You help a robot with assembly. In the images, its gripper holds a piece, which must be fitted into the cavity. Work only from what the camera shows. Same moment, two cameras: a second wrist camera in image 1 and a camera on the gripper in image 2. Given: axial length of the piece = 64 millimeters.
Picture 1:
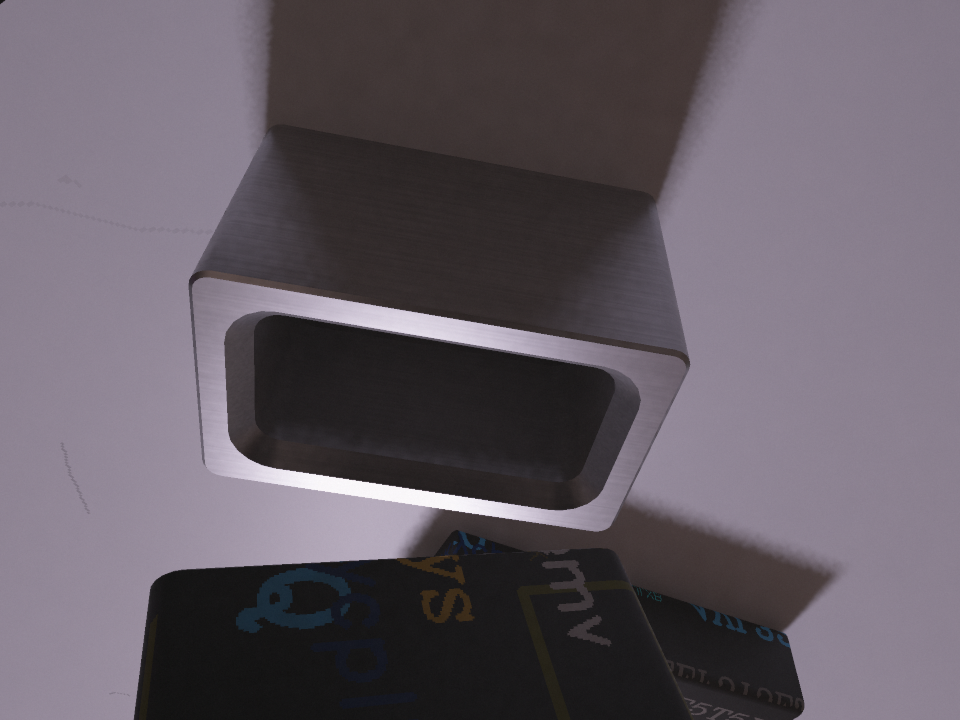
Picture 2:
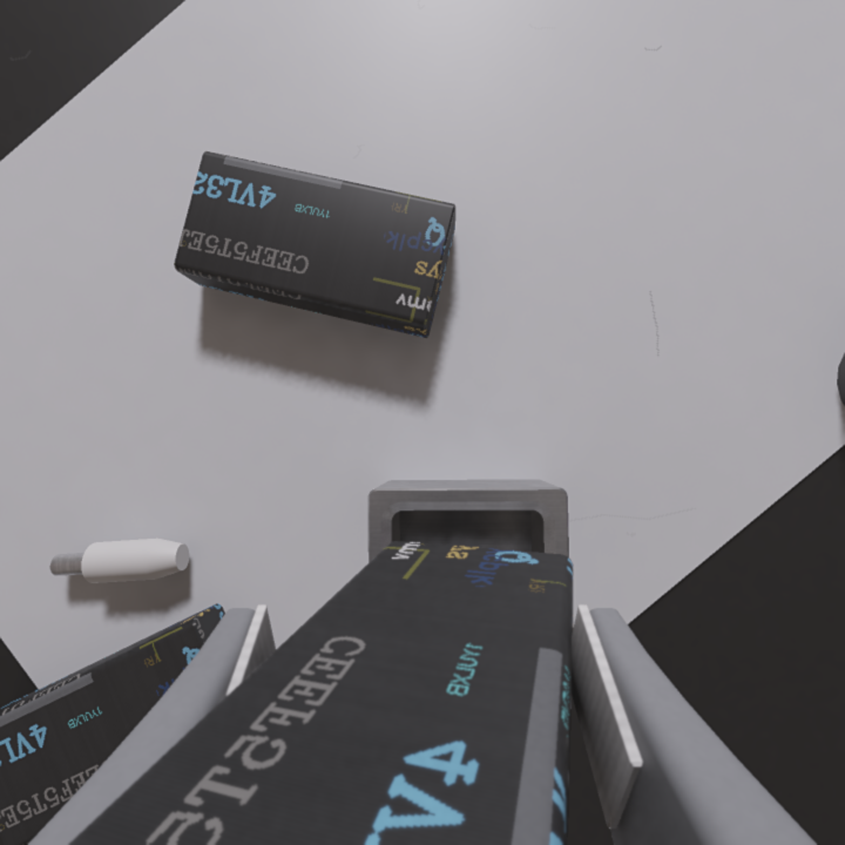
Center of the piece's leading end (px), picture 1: (392, 625)
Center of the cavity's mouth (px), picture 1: (427, 421)
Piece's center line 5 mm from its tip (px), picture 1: (402, 690)
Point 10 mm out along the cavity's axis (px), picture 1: (415, 509)
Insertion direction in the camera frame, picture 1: [0.05, -0.67, 0.74]
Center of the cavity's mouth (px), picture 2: (467, 550)
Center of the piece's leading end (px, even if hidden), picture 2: (475, 589)
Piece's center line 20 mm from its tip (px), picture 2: (444, 655)
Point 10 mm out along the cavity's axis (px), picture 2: (469, 561)
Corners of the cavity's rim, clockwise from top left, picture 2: (390, 511), (545, 510), (547, 589), (390, 589)
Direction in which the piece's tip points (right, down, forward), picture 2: [0.30, -0.11, 0.95]
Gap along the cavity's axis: 21.7 mm
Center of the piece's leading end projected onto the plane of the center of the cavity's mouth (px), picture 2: (470, 559)
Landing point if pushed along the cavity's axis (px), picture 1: (423, 405)
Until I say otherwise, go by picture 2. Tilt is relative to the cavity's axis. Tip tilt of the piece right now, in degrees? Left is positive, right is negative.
-14.0°
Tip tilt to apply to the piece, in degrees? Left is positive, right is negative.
+14.0°
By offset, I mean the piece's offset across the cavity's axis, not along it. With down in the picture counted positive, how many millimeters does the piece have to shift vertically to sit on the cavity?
-2.0 mm
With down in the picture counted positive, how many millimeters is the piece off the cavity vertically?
2.0 mm
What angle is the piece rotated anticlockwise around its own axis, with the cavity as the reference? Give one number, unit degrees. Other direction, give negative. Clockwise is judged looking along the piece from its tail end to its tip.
-0.6
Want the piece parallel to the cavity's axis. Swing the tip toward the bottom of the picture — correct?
Yes
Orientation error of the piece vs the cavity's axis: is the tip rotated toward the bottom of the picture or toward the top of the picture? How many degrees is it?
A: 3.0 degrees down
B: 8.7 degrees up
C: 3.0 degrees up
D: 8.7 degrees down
B
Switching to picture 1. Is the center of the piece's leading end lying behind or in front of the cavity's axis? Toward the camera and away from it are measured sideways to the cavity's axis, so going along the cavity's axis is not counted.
In front
